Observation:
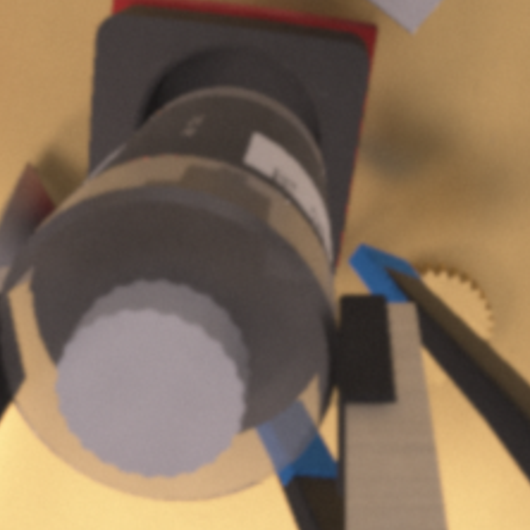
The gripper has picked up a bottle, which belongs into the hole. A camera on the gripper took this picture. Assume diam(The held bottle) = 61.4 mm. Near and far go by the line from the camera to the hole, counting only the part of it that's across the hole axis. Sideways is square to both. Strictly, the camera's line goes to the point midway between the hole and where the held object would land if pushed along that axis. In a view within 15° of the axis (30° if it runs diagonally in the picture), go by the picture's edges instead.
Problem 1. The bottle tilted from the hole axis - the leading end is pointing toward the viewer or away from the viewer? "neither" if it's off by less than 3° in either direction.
Away
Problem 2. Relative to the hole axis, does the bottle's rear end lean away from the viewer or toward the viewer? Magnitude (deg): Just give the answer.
5° toward
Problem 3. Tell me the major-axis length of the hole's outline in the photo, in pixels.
181
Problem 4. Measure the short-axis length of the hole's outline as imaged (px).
172
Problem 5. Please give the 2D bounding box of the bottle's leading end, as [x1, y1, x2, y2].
[134, 93, 318, 272]
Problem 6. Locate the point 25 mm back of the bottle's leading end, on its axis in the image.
(216, 208)
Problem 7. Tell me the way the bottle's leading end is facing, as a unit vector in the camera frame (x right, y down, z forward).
[-0.05, -0.36, 0.93]
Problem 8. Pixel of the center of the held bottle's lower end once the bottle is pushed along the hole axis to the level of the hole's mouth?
(242, 144)
